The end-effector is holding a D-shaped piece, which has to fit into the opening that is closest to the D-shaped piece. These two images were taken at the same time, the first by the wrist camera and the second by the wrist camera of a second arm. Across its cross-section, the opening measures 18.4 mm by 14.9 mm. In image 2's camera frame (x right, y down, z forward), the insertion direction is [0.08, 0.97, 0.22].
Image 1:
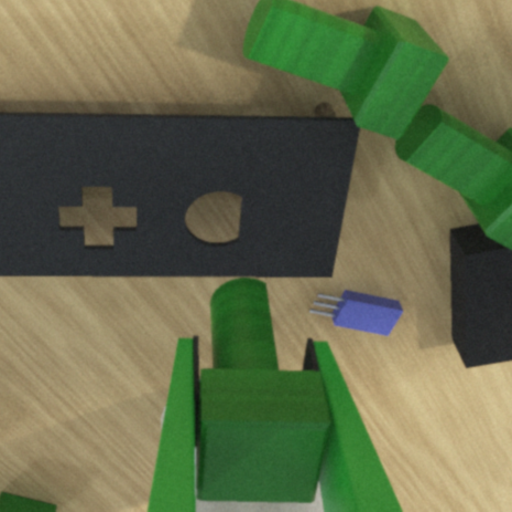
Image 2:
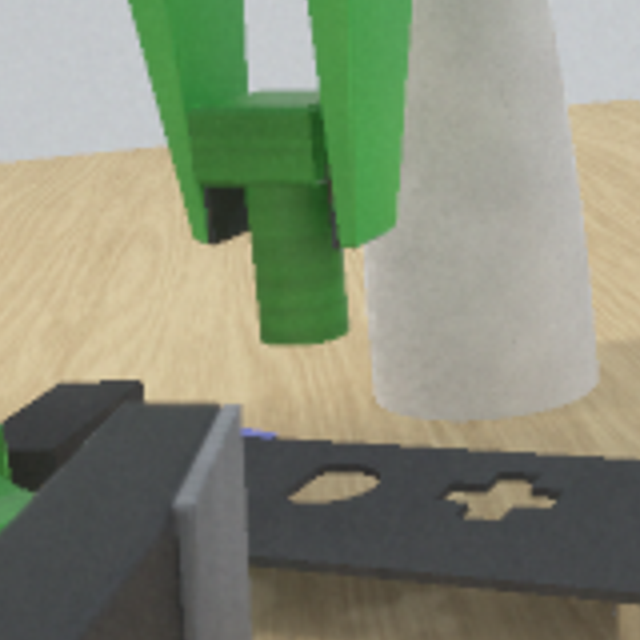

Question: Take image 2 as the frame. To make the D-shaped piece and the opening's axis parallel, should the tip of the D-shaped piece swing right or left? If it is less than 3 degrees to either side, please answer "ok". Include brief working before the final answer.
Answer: Tip at (303, 333)
30 mm back along its center line: (287, 164)
If it were straight, that would be at (284, 163)
The difference has a component of 3.1 px right
At about 5.92 px/mm, that's 3.1 / 5.92 = 0.5 mm
Its rear end leans asin(0.5 / 30) = 1° that way, so its tip points left
So: ok
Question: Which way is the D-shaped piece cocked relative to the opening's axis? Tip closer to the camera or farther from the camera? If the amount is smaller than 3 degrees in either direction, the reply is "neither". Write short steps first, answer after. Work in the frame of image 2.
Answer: If it were straight, the D-shaped piece would be seen about 76° from end-on
It's seen about 74° from end-on
Its rear end leans 76 - 74 = 2° closer to the camera, so its tip points farther from the camera
So: neither
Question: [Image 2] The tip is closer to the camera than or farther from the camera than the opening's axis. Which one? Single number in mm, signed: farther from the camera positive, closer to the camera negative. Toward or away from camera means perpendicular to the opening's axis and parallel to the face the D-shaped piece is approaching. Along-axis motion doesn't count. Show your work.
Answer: Image 2: tip at (303, 333), opening at (327, 482)
Image 1: tip at (244, 303), opening at (219, 219)
Let g be the gap along the axis, d the offset away from image 2's camera, and s the offset to the right in image 2
s ≈ -1.3 mm
In image 2 it looks 26.3 mm out along the axis: 0.94 g + 0.34 d = 26.3
In image 1 it looks 20.1 mm out along the axis: 0.62 g + 0.73 d + 0.29 s = 20.1
Solving: g = 25.7 mm, d = 6.2 mm
So: 6.2
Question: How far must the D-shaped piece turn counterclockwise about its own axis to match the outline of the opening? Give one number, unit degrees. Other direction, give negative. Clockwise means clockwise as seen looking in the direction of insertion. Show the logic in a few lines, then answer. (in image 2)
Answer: Across its tip, its midline runs from (271, 331) to (335, 335)
Matched to the opening, that would run from (271, 331) to (335, 335)
So it's rolled about 0°
So: 0
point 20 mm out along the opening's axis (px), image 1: (225, 272)
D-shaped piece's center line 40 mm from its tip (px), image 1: (260, 461)
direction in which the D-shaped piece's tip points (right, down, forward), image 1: [0.00, -0.47, 0.88]
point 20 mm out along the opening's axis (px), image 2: (315, 372)
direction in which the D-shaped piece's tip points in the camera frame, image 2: [0.06, 0.97, 0.24]
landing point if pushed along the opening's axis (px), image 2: (319, 471)
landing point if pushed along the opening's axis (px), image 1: (234, 233)
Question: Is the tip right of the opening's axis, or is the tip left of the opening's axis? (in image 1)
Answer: right
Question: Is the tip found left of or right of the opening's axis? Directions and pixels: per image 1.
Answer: right
